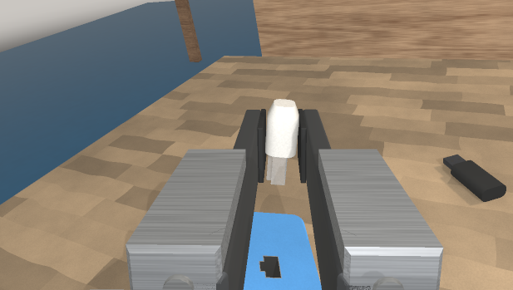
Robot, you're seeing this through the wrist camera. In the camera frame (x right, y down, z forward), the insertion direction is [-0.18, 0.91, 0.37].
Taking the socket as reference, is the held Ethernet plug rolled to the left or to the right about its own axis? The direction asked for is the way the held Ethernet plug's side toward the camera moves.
Left
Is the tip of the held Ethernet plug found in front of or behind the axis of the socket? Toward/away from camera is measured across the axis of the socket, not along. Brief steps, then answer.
Tip at (278, 178), socket at (272, 266)
Gap along the axis ≈ 35.7 mm
Pushed straight in, it lands at (265, 235)
Its miss has a component of 28.5 px away from the viewer
Scale that way ≈ 1.53 px/mm
Offset = 28.5 / 1.53 = 18.6 mm
Answer: Behind
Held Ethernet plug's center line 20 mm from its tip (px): (281, 141)
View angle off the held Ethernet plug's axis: 57°
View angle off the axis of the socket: 44°
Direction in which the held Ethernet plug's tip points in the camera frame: [-0.07, 0.94, 0.34]
